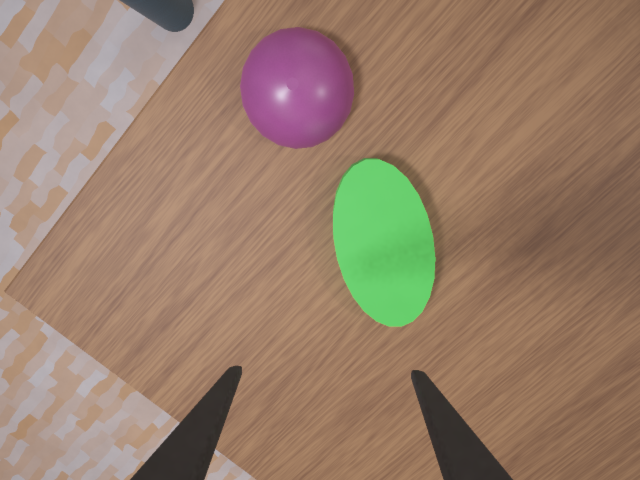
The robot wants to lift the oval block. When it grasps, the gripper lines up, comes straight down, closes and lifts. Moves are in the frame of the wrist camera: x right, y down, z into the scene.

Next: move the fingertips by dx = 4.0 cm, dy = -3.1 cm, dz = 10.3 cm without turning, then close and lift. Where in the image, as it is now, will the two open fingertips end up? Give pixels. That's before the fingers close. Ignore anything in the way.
(331, 274) and (436, 276)

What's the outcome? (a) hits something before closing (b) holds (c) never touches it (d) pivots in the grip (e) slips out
b
